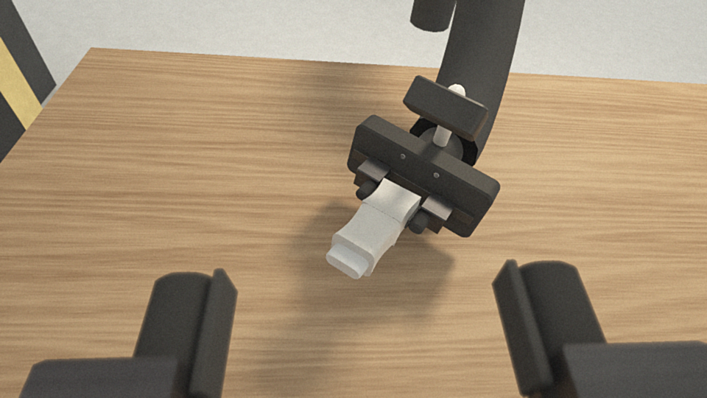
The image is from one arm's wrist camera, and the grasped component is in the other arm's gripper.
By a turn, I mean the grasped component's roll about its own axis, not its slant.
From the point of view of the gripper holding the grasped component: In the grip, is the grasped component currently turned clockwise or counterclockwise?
clockwise
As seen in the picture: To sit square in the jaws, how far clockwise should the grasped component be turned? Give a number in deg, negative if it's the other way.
4
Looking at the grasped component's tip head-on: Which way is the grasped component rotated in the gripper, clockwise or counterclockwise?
counterclockwise
